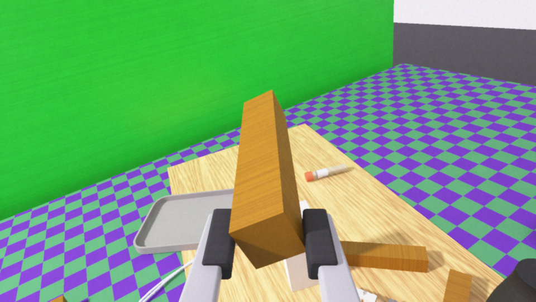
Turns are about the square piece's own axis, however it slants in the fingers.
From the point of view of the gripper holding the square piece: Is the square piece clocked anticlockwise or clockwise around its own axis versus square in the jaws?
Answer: anticlockwise
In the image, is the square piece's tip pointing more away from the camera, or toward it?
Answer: away
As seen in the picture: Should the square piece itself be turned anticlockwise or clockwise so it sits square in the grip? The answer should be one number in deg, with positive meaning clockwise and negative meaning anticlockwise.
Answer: +26
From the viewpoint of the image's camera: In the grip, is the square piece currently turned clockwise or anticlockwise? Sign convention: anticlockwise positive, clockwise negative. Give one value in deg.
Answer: +26
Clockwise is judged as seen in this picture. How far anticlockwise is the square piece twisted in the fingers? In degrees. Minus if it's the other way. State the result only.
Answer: +26
